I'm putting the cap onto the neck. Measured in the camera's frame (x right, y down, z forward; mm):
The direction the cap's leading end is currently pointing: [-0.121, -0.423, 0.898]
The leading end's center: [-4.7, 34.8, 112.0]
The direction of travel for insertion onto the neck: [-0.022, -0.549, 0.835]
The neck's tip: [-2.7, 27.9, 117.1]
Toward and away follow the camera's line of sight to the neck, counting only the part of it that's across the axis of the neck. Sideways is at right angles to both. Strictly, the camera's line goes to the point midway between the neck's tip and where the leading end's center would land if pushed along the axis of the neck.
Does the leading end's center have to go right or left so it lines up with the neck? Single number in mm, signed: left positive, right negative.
-2
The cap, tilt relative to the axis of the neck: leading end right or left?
left
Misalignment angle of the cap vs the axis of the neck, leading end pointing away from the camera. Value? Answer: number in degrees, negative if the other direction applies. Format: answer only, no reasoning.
8
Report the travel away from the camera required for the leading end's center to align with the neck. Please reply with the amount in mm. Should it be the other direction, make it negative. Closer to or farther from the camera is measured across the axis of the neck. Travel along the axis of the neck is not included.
-3
